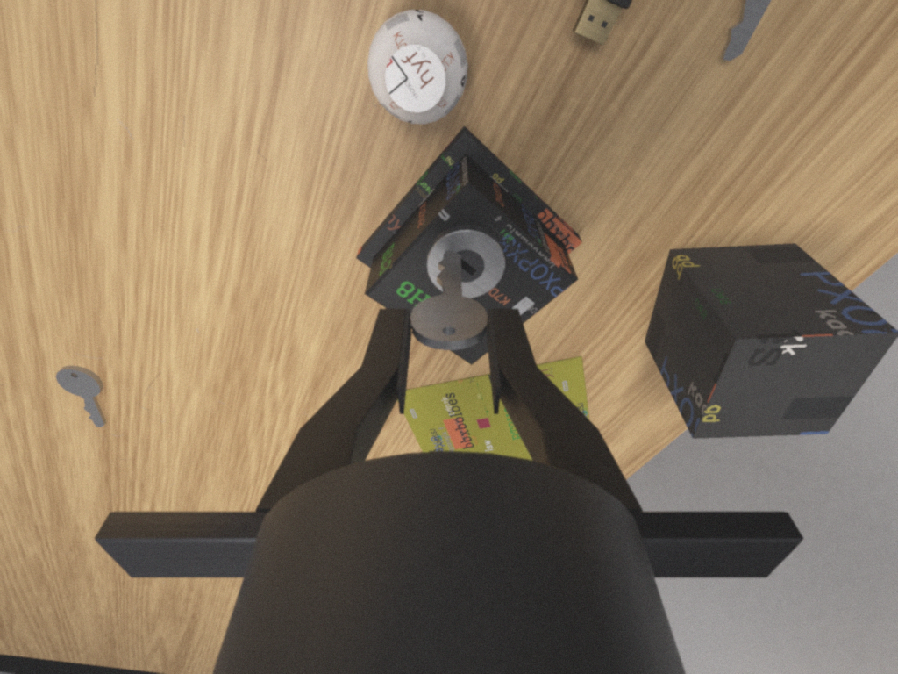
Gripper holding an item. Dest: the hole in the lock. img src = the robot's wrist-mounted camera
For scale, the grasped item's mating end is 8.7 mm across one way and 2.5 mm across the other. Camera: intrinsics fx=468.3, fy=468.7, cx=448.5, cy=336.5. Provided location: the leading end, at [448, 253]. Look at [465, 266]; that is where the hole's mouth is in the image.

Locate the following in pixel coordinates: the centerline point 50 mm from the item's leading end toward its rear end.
[449, 337]

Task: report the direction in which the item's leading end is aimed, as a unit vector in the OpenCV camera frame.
[0.00, -0.64, 0.77]

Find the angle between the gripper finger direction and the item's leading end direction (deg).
0°

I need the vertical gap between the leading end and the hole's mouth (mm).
1.1 mm

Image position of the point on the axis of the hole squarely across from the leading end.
[465, 268]

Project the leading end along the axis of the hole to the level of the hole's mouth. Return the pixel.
[448, 252]

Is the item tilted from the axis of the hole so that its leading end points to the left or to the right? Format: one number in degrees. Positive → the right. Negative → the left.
0

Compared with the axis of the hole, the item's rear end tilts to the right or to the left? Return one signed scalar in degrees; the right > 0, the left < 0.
0

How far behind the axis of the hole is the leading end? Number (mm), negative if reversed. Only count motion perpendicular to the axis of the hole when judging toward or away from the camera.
-6.4

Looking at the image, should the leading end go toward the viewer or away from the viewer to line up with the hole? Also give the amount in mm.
away, 6.4 mm

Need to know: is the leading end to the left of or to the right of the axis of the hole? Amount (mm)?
left, 6.4 mm

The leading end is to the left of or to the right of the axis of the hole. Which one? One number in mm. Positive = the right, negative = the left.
-6.4

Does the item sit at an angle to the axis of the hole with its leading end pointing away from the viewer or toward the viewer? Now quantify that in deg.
0°

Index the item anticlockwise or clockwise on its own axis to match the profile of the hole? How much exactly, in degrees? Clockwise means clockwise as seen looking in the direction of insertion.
clockwise, 41°

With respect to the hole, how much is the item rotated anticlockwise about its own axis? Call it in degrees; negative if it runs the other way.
+41

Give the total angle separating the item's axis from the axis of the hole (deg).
0°
